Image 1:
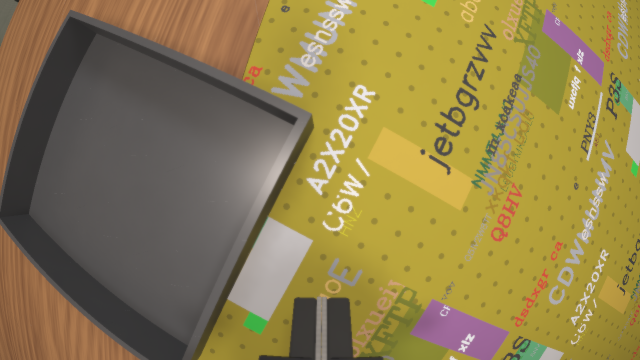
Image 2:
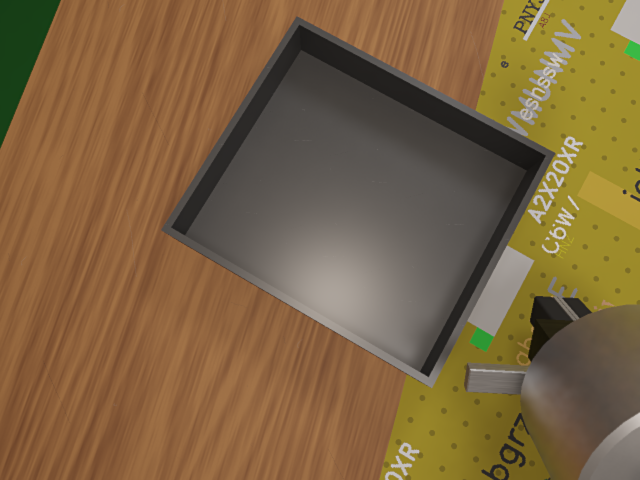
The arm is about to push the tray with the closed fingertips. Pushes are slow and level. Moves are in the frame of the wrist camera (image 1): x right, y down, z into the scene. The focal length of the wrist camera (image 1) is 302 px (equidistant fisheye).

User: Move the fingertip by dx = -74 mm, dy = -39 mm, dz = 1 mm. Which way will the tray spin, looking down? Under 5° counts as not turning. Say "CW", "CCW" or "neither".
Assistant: neither

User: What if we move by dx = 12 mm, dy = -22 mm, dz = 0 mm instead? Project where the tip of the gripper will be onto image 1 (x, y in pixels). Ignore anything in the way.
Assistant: [348, 263]

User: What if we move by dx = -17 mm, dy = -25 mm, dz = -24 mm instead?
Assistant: [276, 272]
